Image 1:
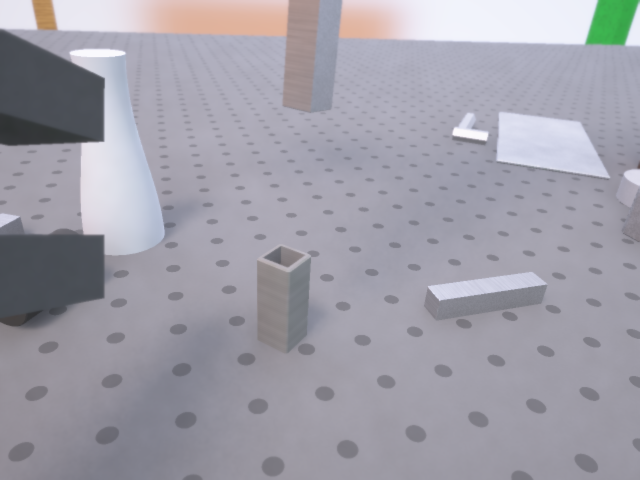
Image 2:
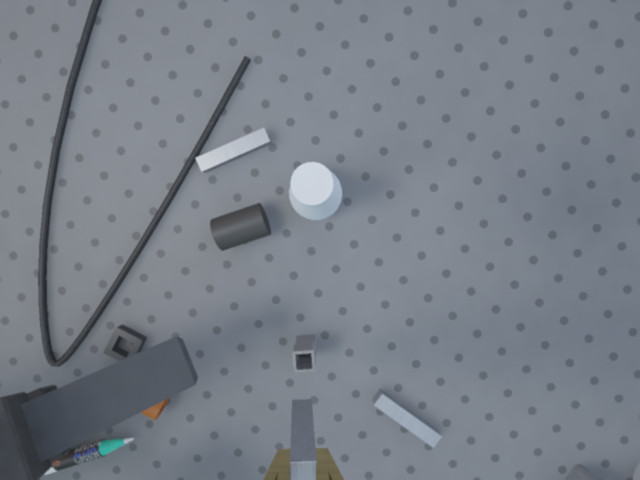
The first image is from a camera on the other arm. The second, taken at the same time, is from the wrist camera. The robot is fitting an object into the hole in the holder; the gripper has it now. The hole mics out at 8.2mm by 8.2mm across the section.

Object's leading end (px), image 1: [307, 108]
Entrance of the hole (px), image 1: [284, 256]
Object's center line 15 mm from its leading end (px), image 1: [312, 36]
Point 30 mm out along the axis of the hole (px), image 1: [287, 147]
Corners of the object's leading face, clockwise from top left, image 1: [282, 106], [304, 103], [331, 109], [310, 113]
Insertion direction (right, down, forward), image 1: [-0.06, 0.88, 0.48]
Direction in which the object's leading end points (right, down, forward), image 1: [-0.09, 0.90, 0.43]
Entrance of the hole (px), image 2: [303, 361]
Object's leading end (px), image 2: [302, 408]
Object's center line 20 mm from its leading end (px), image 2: [302, 436]
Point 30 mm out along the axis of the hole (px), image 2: [300, 387]
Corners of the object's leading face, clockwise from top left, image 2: [292, 399], [311, 398], [311, 418], [292, 418]
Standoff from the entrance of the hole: 40.1 mm
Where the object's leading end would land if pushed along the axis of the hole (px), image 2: [306, 370]
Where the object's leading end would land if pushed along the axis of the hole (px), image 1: [300, 260]
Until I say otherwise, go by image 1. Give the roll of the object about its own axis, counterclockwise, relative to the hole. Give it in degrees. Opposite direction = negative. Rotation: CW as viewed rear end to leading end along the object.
-4
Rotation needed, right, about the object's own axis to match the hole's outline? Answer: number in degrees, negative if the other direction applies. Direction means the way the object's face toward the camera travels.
4
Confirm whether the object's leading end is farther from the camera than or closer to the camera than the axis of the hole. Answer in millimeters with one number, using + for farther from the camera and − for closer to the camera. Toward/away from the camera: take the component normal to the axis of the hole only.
-1.7
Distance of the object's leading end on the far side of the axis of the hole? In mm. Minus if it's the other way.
-1.7
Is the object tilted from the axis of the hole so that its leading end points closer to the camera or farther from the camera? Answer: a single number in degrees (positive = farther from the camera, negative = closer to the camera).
-3
